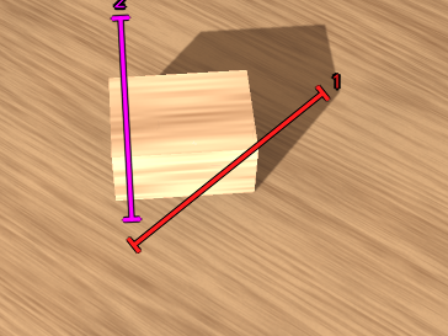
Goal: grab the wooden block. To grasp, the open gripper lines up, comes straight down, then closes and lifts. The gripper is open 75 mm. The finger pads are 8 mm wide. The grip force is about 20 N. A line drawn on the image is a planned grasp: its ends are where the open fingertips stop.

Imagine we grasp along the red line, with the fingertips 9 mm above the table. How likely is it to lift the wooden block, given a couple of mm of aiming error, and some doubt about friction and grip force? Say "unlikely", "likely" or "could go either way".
unlikely
